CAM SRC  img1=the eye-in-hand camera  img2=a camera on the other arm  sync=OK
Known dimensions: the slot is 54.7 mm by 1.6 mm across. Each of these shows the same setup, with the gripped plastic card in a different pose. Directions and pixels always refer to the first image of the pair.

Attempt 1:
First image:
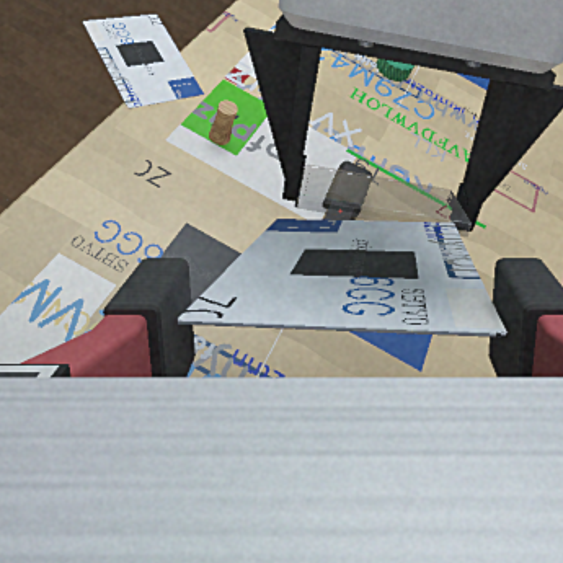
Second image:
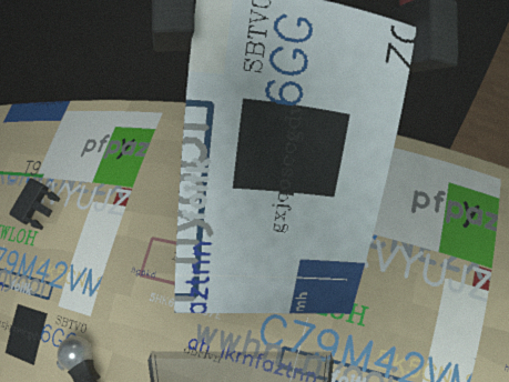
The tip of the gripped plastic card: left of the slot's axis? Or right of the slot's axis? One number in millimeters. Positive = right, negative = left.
-7

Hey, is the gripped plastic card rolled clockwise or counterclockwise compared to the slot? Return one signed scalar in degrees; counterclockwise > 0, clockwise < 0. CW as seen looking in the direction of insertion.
10

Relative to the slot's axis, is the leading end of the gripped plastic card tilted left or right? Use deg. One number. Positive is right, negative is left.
4

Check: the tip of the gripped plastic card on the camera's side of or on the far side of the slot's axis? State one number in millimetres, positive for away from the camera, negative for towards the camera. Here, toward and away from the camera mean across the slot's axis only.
-5

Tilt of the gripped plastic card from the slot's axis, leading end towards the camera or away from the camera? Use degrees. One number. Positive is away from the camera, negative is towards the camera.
9

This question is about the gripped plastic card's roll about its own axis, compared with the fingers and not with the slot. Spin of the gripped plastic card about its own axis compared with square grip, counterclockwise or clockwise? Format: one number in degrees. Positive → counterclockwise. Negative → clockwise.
0
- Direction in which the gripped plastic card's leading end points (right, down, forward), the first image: [0.09, -0.12, 0.99]

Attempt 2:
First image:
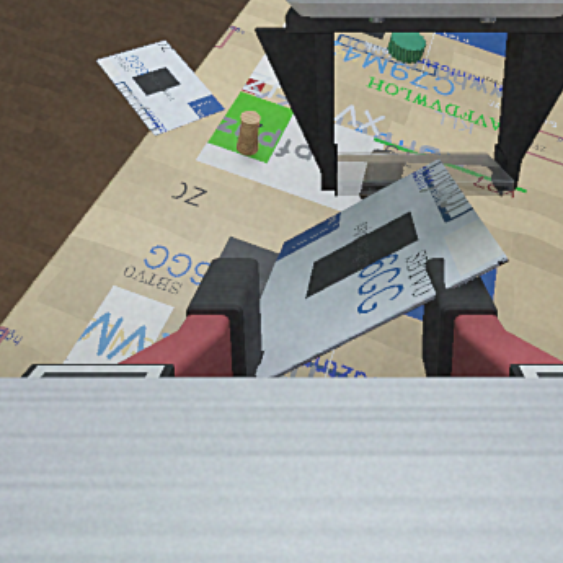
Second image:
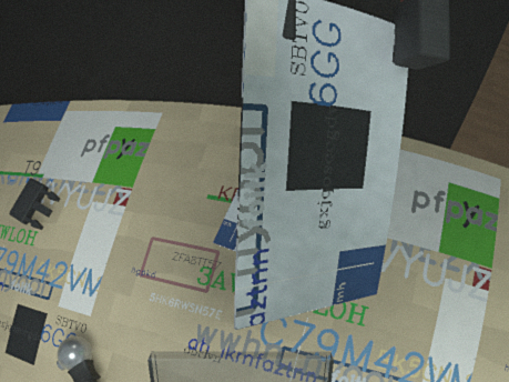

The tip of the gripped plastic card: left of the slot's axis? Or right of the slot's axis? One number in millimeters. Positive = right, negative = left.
-21

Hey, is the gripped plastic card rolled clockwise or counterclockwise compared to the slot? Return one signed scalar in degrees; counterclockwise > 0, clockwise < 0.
30

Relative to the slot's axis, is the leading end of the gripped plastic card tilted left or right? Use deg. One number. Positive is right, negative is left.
1

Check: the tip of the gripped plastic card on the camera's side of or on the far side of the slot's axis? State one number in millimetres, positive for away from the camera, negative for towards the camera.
-7

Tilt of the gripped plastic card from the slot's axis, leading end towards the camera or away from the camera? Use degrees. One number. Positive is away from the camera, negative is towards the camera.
4

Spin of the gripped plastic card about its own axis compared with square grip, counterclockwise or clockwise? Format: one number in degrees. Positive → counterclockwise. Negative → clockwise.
30
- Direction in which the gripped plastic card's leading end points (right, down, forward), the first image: [0.04, -0.20, 0.98]
